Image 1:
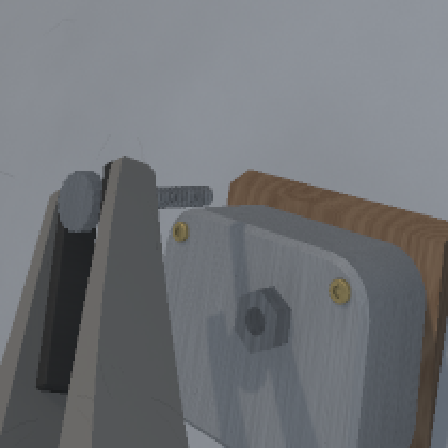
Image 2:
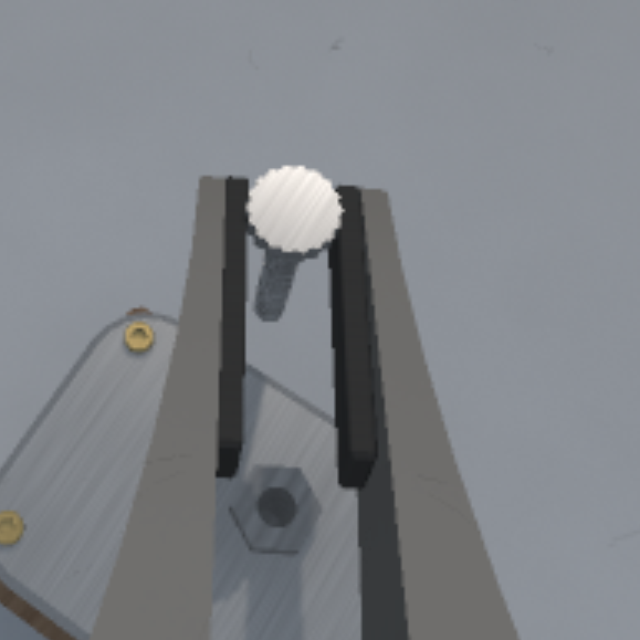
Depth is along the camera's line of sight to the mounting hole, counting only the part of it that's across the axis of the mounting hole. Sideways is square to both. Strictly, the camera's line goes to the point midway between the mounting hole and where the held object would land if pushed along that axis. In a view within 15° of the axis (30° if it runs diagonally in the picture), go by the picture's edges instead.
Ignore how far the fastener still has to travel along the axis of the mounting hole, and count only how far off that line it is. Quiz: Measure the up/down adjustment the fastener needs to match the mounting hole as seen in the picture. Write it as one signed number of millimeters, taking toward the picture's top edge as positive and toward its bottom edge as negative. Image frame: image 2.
-23.8 mm
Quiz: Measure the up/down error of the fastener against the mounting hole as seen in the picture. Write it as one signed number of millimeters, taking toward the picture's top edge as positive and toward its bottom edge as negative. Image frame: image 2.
+23.8 mm
